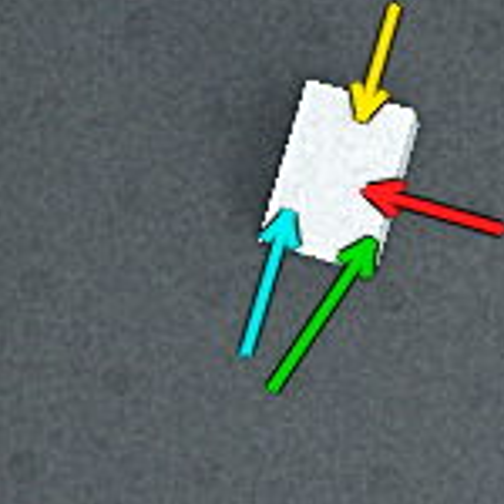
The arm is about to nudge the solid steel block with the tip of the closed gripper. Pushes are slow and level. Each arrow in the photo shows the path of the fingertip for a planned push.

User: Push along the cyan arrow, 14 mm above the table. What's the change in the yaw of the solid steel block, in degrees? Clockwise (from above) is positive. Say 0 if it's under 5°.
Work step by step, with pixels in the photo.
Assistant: The push goes from [246, 352] to [287, 214].
In the photo, it goes mostly up.
The center of mass is at [342, 180].
The push's line passes left of the center of mass.
Pushing up, left of the center of mass, turns it clockwise.
Answer: 13
